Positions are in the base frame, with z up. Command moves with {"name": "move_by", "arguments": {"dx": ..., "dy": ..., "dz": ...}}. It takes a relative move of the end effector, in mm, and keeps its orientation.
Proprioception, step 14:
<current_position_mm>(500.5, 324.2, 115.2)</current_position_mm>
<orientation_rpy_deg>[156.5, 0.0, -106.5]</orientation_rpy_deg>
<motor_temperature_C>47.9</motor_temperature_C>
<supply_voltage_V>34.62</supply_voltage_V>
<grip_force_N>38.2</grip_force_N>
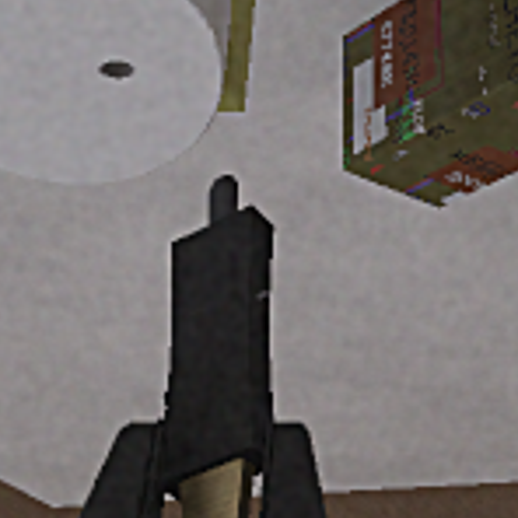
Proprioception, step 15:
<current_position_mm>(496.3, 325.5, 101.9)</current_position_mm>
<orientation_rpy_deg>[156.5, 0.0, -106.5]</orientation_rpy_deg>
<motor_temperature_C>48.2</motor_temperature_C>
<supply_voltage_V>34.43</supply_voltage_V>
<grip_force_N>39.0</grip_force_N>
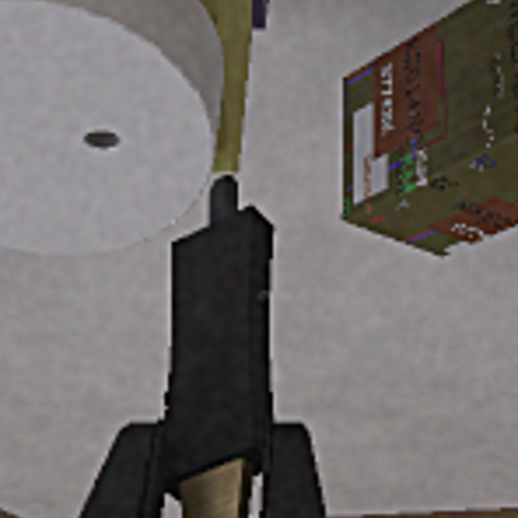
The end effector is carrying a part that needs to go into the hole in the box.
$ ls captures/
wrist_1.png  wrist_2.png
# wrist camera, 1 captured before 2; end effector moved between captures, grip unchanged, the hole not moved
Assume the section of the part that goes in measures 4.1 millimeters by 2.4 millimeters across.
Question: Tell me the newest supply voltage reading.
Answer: 34.43 V

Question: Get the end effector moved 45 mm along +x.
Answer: {"name": "move_by", "arguments": {"dx": 45.0, "dy": 0.0, "dz": 0.0}}

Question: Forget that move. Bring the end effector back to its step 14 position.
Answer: {"name": "move_by", "arguments": {"dx": 4.2, "dy": -1.3, "dz": 13.3}}
